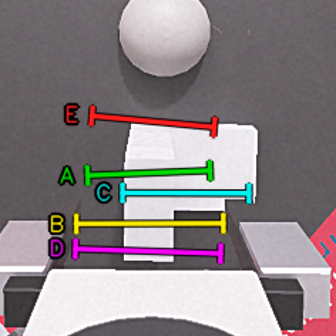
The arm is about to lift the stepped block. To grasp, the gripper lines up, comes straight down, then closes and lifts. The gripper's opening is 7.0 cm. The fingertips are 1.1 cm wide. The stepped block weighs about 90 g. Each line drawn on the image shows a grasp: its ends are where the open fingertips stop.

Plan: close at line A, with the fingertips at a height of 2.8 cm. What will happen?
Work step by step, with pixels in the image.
Open fingertips: [87, 175] and [210, 170]
Way in: clear.
The fingers overlap it by 2.7 cm from their tips.
Width at the pads: 2.4 cm
Once gripped, the pads press on it head-on.
Weight: about 90 g
Center of mass: [170, 176], 1.4 cm horizontally from the middle of where it's gripped
The pads can hold that.
Answer: It's held firmly, and lifts cleanly.
